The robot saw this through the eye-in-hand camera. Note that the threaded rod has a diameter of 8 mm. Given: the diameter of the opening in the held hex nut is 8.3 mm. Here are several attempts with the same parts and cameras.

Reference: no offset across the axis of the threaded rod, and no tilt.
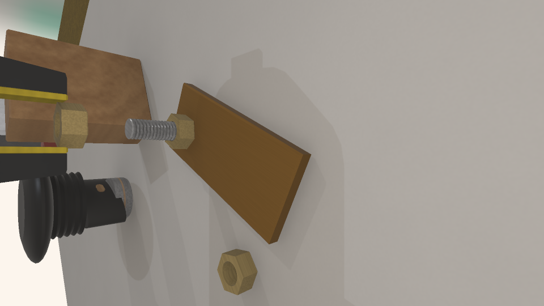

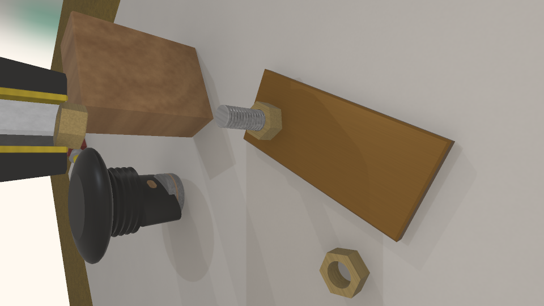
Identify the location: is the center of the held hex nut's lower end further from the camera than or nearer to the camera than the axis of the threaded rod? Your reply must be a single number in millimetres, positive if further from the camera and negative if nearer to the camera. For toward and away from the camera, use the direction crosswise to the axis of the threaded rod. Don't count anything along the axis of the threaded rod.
31.7

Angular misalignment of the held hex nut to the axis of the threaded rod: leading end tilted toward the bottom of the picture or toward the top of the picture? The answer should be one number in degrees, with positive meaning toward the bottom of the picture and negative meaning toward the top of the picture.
6

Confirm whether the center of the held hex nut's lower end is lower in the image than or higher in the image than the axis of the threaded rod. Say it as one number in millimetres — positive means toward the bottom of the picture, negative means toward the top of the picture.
7.3

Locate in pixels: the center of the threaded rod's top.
(221, 116)

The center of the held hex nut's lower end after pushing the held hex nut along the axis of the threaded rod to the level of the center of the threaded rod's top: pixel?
(174, 132)

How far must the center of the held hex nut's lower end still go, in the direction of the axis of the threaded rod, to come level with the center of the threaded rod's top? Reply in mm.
32.1 mm

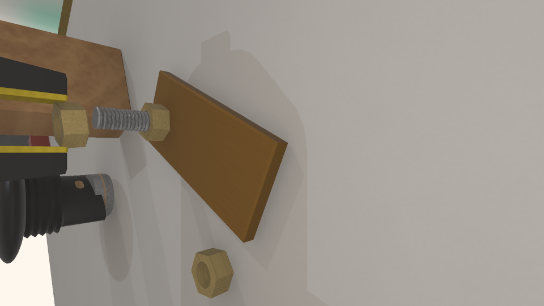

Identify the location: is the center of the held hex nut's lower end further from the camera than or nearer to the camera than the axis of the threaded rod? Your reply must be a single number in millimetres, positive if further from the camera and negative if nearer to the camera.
0.3

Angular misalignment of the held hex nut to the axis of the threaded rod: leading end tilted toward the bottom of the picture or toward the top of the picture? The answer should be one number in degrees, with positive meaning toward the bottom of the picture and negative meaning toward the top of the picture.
-6

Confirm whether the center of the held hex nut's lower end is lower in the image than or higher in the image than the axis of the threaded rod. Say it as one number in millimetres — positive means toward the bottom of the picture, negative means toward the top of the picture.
2.6

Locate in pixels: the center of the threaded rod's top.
(95, 117)

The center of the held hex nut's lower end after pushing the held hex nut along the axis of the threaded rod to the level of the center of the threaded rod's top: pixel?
(94, 125)

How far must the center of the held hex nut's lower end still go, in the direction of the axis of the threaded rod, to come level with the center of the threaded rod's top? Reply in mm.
3.5 mm

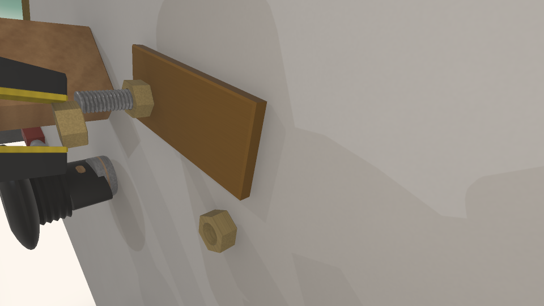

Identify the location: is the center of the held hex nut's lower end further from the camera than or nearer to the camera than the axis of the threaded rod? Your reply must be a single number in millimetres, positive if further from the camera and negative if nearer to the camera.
-5.9

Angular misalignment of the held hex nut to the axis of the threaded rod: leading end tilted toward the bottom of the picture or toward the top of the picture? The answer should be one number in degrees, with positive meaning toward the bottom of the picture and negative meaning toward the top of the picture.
-2

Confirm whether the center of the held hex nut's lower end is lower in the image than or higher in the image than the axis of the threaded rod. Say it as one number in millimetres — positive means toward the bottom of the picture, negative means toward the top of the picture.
6.7

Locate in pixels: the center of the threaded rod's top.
(77, 102)

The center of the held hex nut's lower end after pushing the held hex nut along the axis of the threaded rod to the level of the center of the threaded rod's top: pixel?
(86, 122)

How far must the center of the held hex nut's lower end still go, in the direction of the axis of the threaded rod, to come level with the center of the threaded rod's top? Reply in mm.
1.1 mm
